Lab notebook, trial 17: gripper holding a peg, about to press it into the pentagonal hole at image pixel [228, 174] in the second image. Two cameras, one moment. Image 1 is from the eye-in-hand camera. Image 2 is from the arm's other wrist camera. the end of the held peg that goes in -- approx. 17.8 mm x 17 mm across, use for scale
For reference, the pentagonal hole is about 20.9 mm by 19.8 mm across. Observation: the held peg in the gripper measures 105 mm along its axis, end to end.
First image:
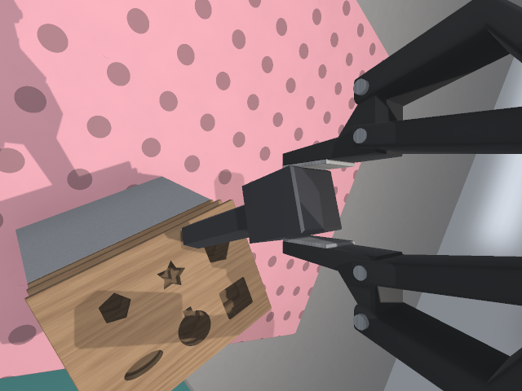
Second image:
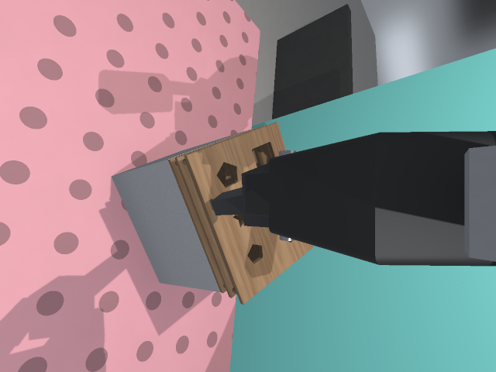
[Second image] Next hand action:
Tilt the peg's rear end 5° down in the image and 13° away from the camera, pivoting on its tip. Turn it 23° counterclockwise, as seen from its rear end. Shift the peg 23.8 mm up in the image and 12.6 mm away from the camera. Then slide it straight in.
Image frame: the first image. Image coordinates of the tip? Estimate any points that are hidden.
x=192, y=235
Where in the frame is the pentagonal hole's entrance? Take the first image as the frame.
x=217, y=248
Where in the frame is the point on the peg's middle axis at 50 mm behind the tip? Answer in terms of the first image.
x=237, y=222
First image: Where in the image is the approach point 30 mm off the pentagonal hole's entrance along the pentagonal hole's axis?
x=239, y=255
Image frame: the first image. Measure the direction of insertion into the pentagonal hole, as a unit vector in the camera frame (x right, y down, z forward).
[-0.60, 0.00, 0.80]
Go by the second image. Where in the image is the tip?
x=221, y=205
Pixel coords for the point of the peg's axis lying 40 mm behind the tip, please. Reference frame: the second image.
x=241, y=202
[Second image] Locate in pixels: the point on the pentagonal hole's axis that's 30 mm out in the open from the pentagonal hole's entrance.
x=250, y=172
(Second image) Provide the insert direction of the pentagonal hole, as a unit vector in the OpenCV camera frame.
[-0.60, 0.00, 0.80]
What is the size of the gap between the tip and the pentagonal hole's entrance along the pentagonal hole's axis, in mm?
10.0 mm
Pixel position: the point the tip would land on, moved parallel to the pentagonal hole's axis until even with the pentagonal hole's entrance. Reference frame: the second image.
x=215, y=204
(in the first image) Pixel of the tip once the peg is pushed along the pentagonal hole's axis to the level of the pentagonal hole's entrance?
x=186, y=234
